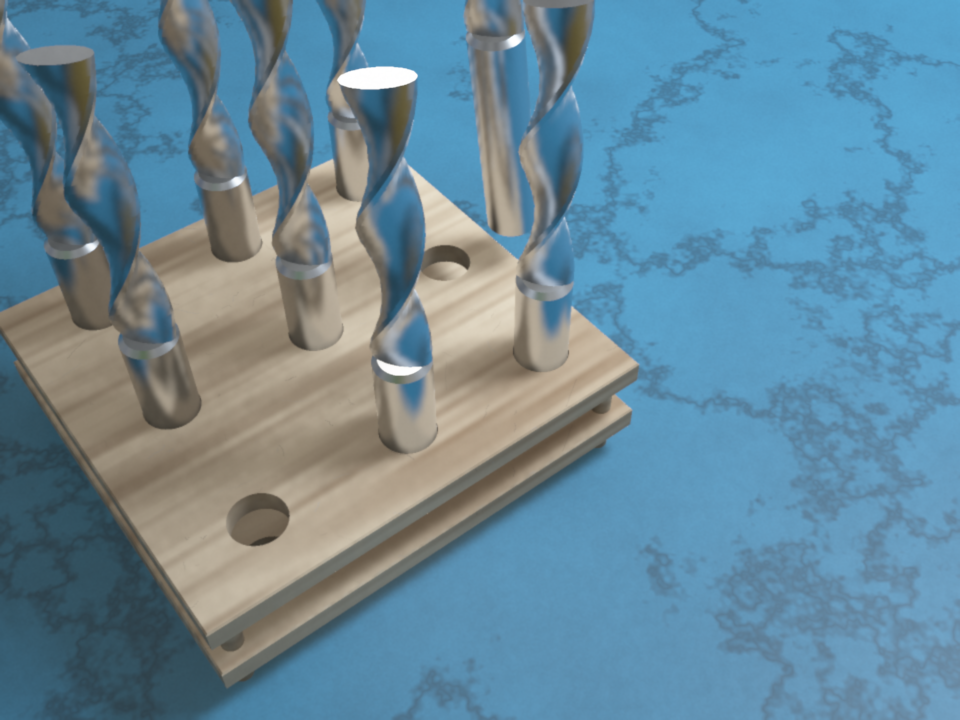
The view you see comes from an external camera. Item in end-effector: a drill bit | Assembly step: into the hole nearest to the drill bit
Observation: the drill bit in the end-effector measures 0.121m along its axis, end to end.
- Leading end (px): [513, 223]
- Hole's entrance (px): [444, 262]
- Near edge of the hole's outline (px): [443, 280]
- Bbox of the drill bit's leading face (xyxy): [493, 209, 533, 236]
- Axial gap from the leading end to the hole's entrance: 9 mm
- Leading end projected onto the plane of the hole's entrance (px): [512, 248]
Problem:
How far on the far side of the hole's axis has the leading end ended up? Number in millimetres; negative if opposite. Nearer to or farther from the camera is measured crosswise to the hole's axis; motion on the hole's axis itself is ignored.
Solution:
5
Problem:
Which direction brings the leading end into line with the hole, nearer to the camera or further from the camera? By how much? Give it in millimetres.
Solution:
5 mm nearer
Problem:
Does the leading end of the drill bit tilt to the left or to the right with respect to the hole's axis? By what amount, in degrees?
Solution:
5 deg right
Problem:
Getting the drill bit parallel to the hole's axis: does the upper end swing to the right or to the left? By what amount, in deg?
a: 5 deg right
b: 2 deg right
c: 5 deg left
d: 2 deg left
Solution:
a
